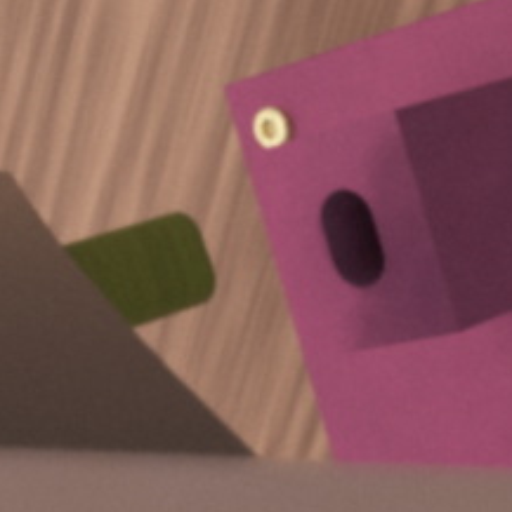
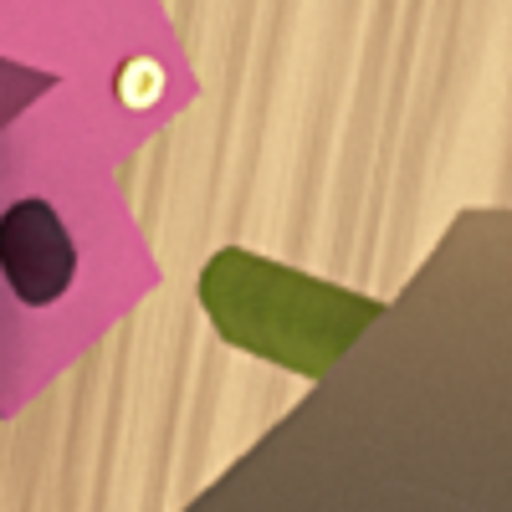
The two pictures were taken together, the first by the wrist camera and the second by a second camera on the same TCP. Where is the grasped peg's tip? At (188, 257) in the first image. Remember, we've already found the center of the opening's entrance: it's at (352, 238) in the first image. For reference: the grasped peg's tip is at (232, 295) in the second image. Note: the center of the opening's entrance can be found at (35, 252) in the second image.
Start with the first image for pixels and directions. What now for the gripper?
Turn the grasped peg 3° clockwise, as seen from its rear end. Move the grasped peg 2.6 mm down in the image and 4.0 mm closer to the camera. Then guide it straight in.

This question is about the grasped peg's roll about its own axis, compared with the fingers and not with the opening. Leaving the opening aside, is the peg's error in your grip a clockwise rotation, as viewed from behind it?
No

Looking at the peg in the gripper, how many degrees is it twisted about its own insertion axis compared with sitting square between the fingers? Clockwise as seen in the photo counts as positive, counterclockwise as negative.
-30°

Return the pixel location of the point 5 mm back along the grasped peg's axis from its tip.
(144, 272)

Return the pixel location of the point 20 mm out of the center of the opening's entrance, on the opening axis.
(185, 295)

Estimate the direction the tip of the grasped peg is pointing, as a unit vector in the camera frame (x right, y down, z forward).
[0.73, -0.19, 0.65]

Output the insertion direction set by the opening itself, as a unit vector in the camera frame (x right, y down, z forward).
[0.73, -0.19, 0.65]

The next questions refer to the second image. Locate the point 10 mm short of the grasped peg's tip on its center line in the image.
(339, 339)

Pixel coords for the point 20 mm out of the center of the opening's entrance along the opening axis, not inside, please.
(233, 336)

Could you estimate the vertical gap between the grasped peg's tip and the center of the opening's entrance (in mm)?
14.3 mm

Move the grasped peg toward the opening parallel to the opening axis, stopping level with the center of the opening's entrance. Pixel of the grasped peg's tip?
(94, 239)

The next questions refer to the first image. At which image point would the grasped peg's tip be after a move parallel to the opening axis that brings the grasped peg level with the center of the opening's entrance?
(305, 220)
